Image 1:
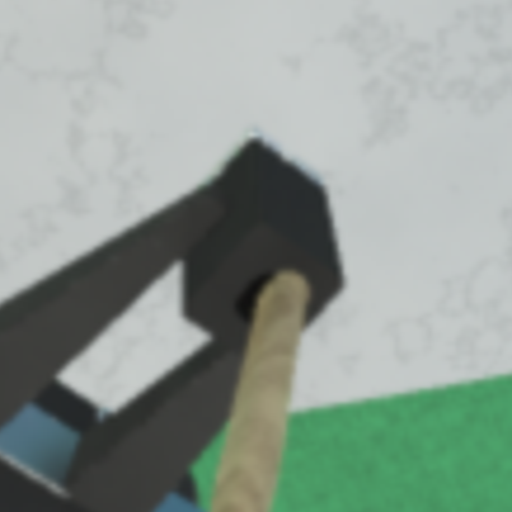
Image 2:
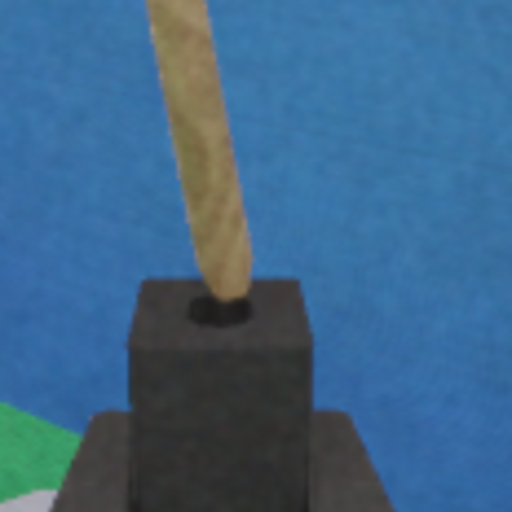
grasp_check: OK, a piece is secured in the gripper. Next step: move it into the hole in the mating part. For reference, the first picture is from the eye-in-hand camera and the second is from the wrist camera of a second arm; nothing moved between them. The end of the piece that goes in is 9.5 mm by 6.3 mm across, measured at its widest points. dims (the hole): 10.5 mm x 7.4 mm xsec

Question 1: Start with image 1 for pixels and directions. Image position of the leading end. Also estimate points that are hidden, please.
(285, 287)

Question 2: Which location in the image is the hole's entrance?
(263, 299)

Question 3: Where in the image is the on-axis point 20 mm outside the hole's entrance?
(268, 364)

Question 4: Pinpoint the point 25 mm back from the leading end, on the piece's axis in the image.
(271, 354)

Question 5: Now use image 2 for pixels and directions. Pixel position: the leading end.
(230, 290)

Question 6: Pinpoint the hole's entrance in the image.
(220, 310)

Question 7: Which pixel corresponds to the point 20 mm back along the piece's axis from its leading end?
(198, 125)

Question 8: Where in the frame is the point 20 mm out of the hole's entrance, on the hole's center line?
(219, 137)

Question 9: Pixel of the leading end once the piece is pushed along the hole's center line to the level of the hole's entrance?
(230, 296)

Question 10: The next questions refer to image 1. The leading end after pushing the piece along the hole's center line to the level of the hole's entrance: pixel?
(285, 284)

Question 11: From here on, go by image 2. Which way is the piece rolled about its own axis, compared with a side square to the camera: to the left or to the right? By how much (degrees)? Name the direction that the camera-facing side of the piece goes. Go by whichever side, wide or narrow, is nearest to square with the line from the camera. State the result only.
3 degrees right

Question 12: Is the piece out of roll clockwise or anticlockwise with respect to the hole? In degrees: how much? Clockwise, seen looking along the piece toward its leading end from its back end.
6 degrees anticlockwise

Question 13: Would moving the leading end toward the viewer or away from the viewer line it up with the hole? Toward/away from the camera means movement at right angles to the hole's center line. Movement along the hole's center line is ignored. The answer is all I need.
toward

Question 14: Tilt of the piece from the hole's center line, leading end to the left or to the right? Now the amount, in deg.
10 degrees right

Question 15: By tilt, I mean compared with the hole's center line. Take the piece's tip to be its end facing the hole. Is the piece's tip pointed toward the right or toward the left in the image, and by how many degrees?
Toward the right, 10°

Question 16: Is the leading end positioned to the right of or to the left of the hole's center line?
right

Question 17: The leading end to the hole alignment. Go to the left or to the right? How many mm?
1.2 mm left
